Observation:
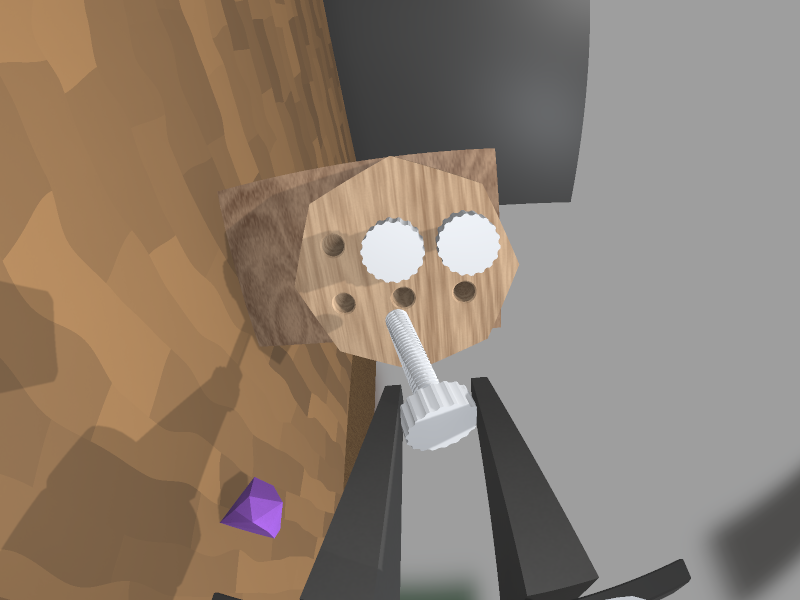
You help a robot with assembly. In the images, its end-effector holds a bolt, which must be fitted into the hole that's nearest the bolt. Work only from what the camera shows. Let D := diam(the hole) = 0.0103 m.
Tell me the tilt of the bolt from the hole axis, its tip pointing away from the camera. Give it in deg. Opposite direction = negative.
-9
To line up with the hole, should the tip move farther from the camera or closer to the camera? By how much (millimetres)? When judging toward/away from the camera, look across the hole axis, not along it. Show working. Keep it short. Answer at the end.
Tip at [396, 318], hole at [403, 298]
Gap along the axis ≈ 17.8 mm
Pushed straight in, it lands at [398, 300]
Its miss has a component of 3.2 px farther from the camera
Scale that way ≈ 1.96 px/mm
Offset = 3.2 / 1.96 = 1.6 mm
Answer: Closer, 1.6 mm
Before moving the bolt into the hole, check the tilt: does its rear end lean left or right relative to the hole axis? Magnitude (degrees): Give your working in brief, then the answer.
Tip at [396, 318]
50 mm back along its center line: [436, 411]
If it were straight, that would be at [388, 396]
The difference has a component of 51.1 px right
At about 3.31 px/mm, that's 51.1 / 3.31 = 15.4 mm
Its rear end leans asin(15.4 / 50) = 18° that way, so its tip points left
Answer: Right, 18°
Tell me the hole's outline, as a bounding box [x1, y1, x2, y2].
[392, 287, 414, 308]
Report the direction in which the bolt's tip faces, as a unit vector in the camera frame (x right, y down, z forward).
[-0.26, -0.55, 0.80]
